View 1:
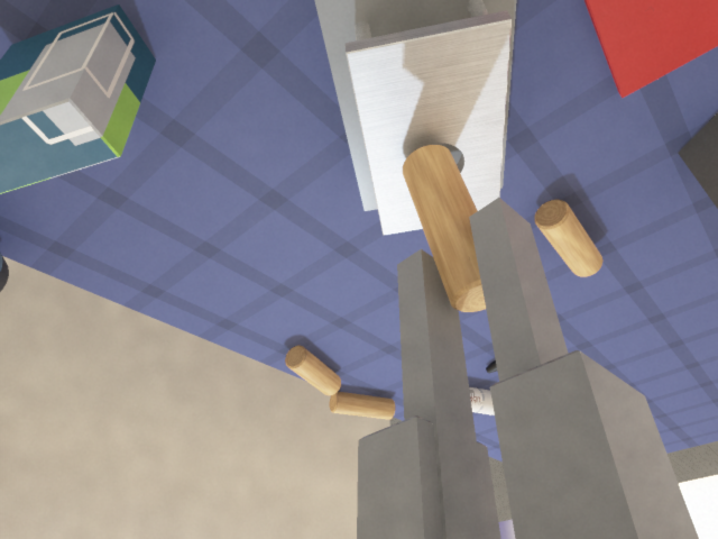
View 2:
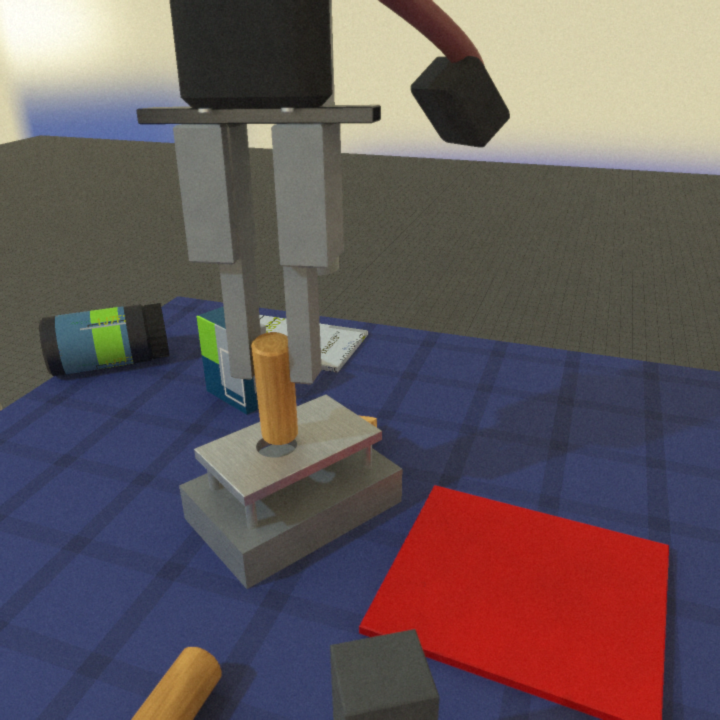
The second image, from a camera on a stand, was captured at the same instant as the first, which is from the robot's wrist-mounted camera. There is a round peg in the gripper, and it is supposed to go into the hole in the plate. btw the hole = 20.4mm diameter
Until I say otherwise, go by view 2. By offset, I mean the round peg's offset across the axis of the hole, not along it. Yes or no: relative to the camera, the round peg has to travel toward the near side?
Yes
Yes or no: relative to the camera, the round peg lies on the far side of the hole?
Yes
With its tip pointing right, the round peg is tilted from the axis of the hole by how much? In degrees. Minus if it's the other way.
+1
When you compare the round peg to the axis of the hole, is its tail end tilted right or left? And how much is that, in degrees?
left, 1°
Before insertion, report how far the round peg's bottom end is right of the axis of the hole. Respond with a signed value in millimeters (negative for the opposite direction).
+2
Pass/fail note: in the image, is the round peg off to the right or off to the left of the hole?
Off to the right
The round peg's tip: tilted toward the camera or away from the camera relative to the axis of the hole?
away
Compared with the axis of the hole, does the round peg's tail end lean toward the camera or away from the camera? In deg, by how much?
toward, 10°
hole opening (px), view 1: [436, 166]
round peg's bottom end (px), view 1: [426, 162]
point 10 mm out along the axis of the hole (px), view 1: [441, 184]
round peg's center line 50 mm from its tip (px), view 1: [474, 278]
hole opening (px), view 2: [276, 445]
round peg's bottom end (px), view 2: [280, 433]
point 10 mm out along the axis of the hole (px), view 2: [275, 428]
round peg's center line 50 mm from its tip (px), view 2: [272, 354]
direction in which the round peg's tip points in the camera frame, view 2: [-0.01, 0.79, 0.61]
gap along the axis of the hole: 3 mm
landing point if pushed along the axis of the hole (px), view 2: [280, 438]
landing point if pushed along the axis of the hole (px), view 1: [424, 157]
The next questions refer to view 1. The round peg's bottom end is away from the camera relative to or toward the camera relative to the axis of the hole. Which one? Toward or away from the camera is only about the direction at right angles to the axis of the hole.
toward
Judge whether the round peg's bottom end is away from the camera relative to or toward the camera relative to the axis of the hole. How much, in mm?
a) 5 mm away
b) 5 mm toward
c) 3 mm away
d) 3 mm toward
b
